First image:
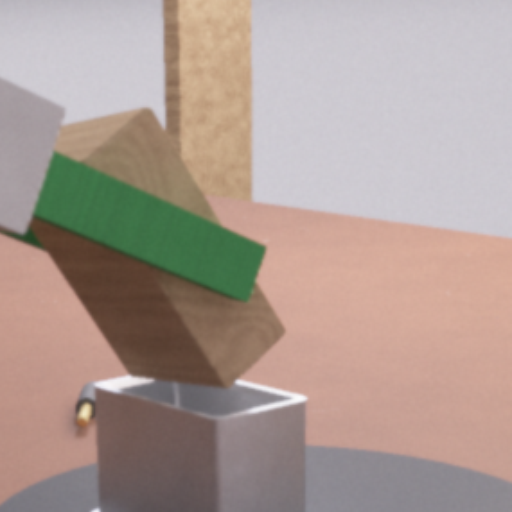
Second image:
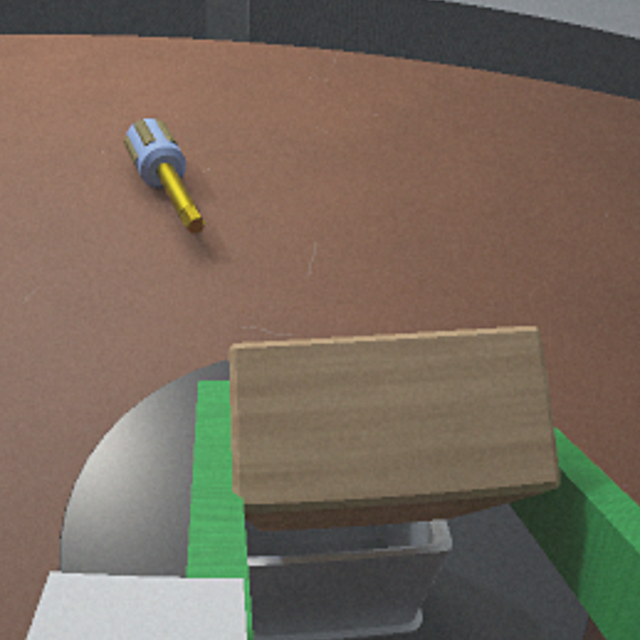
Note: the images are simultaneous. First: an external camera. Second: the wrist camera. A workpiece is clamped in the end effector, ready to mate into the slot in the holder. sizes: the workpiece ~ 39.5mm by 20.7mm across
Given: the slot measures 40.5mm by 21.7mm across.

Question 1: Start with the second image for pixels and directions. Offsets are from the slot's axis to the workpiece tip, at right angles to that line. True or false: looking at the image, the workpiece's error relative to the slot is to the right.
True
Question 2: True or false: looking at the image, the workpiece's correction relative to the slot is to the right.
False
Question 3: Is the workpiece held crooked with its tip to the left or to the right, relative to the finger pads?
Right
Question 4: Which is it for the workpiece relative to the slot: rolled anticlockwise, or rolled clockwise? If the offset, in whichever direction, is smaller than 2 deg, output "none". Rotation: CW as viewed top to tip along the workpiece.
Clockwise
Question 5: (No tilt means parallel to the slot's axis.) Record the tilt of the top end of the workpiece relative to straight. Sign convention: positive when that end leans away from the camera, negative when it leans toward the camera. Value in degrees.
-32°
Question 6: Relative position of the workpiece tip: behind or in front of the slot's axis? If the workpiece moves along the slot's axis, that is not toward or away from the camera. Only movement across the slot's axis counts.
Behind
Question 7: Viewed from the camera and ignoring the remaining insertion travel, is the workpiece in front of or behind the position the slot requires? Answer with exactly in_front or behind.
behind
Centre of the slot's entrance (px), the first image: (196, 391)
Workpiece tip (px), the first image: (206, 357)
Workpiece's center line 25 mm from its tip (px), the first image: (152, 272)
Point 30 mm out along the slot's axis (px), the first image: (194, 265)
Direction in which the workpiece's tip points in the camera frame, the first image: [0.55, 0.76, 0.35]
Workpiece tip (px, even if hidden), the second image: (354, 475)
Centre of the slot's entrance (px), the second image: (334, 504)
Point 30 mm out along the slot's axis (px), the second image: (356, 405)
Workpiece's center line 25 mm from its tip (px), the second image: (366, 458)
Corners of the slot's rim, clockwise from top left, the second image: (233, 467), (414, 458), (437, 539), (240, 553)
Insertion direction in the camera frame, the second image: [-0.01, 0.77, 0.64]
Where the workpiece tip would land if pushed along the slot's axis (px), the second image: (347, 500)
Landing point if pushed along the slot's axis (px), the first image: (207, 392)
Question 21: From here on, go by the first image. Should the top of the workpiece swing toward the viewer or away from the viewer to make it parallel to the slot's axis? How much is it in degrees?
Away, 15 deg
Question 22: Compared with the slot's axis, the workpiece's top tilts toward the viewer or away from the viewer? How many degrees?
Toward, 15 deg
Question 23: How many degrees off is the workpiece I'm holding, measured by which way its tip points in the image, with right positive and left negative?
29°
